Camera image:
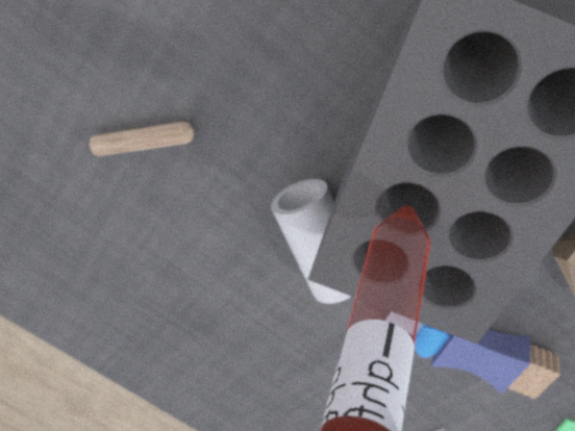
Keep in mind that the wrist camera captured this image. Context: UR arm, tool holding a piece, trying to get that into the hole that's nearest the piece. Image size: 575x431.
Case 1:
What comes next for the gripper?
It's lined up and straight, so guide it straight in.
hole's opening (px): [407, 209]
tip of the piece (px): [407, 211]
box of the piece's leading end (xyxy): [400, 205, 414, 217]
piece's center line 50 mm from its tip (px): [380, 339]
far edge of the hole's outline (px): [402, 233]
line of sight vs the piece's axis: 35°
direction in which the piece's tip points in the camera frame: [0.22, -0.68, 0.70]
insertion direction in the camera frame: [0.22, -0.68, 0.70]
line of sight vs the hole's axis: 36°
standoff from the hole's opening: 0.9 mm
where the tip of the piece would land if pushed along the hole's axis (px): [407, 209]
